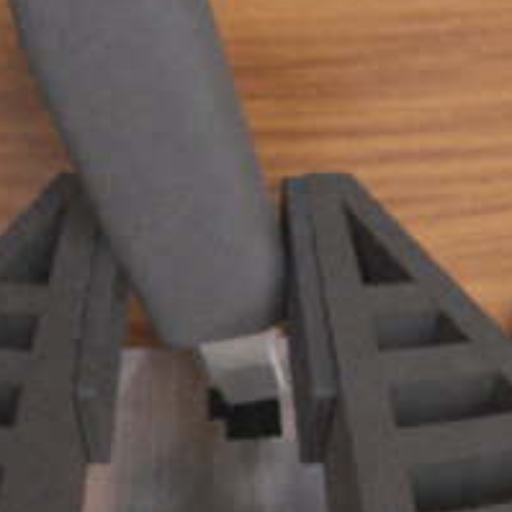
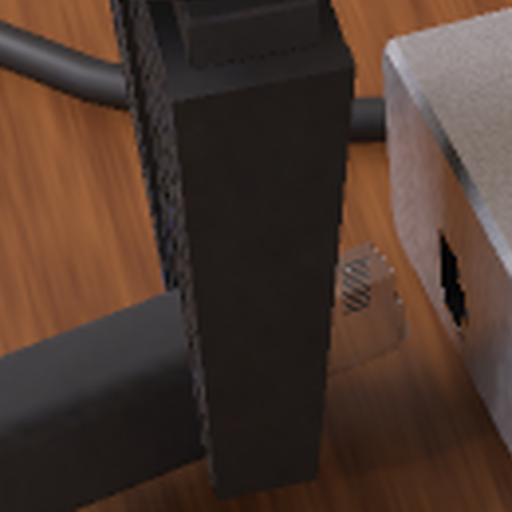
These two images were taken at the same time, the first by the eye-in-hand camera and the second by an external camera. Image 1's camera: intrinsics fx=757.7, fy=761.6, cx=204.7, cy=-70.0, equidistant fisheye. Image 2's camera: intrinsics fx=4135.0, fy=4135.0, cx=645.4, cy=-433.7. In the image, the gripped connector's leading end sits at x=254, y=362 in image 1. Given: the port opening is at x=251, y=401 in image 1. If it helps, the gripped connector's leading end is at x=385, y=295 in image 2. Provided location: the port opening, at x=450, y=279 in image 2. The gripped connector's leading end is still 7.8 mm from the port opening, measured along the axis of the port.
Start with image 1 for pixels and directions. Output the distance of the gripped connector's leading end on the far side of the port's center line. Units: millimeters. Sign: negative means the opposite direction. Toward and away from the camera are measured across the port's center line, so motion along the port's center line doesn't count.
0
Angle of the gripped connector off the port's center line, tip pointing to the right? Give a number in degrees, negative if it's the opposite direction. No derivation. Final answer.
9
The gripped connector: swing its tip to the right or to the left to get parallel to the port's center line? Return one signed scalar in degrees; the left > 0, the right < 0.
9
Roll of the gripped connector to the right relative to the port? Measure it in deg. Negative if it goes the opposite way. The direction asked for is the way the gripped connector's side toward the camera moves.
-1
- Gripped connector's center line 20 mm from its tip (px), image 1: x=209, y=252
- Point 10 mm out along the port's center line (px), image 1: x=246, y=354
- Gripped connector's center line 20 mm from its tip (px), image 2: x=232, y=356
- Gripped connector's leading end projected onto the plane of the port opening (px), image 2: x=448, y=277
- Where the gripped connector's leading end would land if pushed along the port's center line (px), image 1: x=258, y=398
